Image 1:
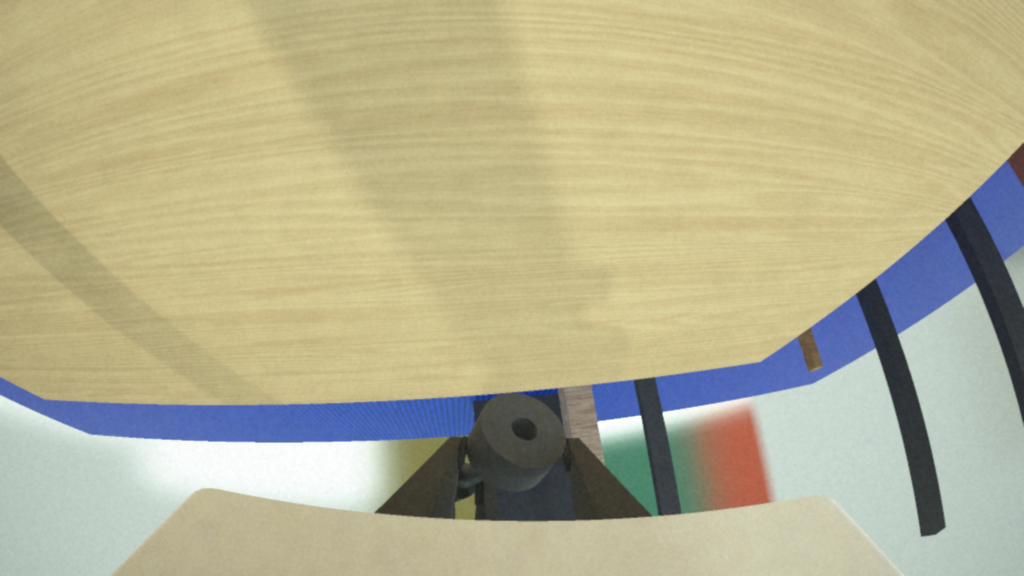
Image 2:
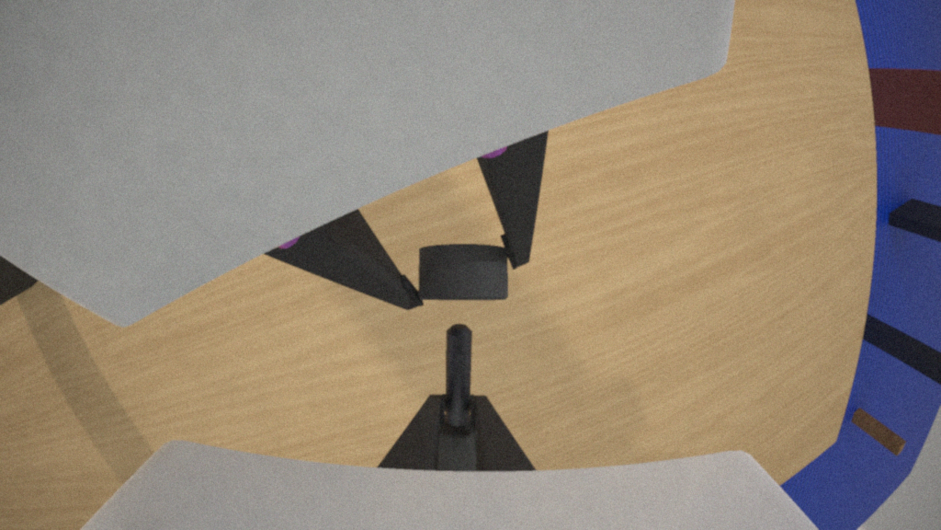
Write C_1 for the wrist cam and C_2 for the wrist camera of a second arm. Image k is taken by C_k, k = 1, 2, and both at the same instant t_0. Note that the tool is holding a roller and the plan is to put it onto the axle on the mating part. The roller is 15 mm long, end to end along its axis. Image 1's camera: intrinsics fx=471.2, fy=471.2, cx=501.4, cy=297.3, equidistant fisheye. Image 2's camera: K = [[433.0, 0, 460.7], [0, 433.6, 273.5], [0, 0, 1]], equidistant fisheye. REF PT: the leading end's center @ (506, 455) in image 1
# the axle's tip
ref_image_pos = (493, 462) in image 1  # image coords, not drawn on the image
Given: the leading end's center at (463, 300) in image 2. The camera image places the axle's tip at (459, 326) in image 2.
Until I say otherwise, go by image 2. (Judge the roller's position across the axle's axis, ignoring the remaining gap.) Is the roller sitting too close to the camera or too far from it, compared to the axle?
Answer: Too far
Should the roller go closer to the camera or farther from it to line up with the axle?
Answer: Closer
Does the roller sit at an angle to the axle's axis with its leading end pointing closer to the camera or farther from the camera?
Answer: closer
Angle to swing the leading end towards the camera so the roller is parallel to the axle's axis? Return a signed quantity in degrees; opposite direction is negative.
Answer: -19
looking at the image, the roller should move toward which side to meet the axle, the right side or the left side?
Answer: the left side
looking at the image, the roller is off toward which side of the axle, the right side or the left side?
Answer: the right side
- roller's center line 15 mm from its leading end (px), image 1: (524, 429)
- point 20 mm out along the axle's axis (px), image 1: (518, 448)
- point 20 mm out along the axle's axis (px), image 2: (460, 262)
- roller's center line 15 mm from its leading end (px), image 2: (463, 250)
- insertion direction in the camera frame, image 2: [-0.02, 0.97, 0.25]
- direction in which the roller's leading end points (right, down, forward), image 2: [0.00, 1.00, -0.07]
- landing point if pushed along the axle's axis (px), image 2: (462, 325)
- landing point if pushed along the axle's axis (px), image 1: (496, 460)
